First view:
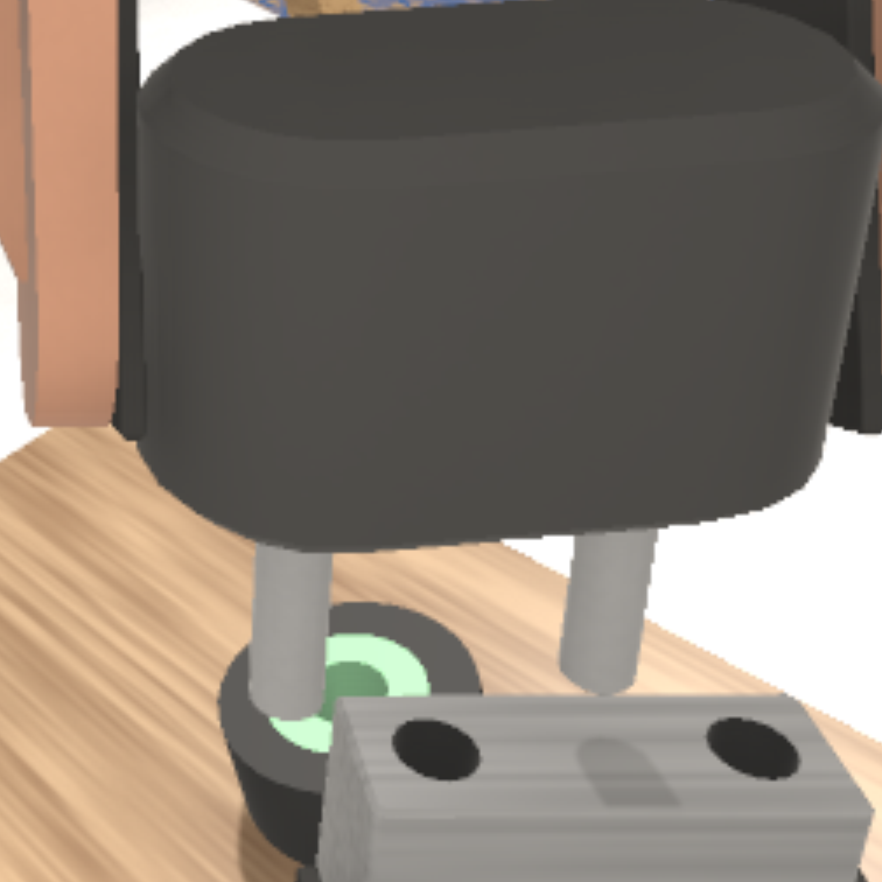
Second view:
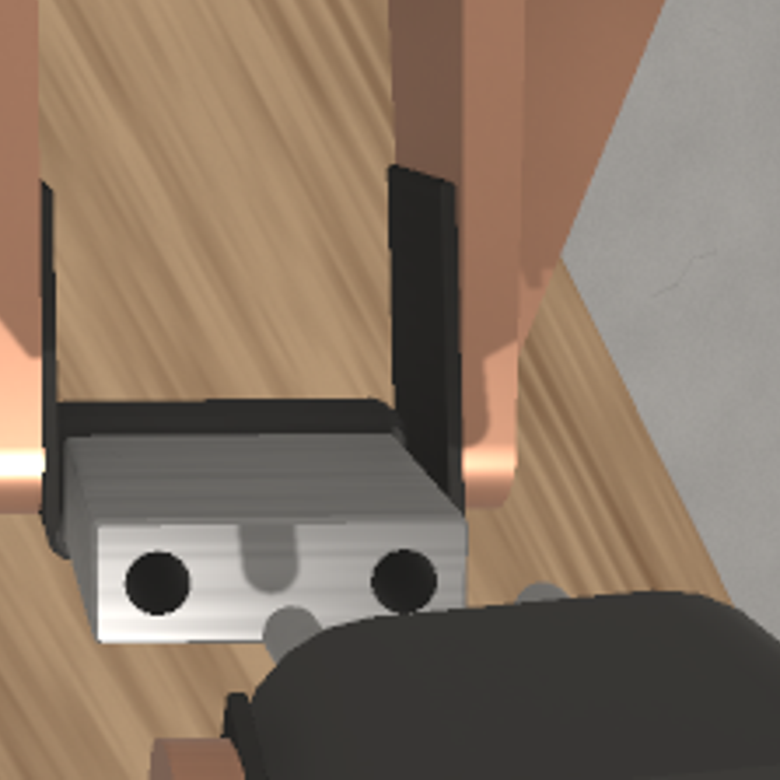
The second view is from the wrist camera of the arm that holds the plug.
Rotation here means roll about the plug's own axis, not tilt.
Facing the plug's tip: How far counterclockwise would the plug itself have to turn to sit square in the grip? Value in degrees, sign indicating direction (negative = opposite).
4
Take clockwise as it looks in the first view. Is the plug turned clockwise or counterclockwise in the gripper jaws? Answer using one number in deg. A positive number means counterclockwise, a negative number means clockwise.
4
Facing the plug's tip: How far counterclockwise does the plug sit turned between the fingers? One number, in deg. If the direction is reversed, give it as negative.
-4
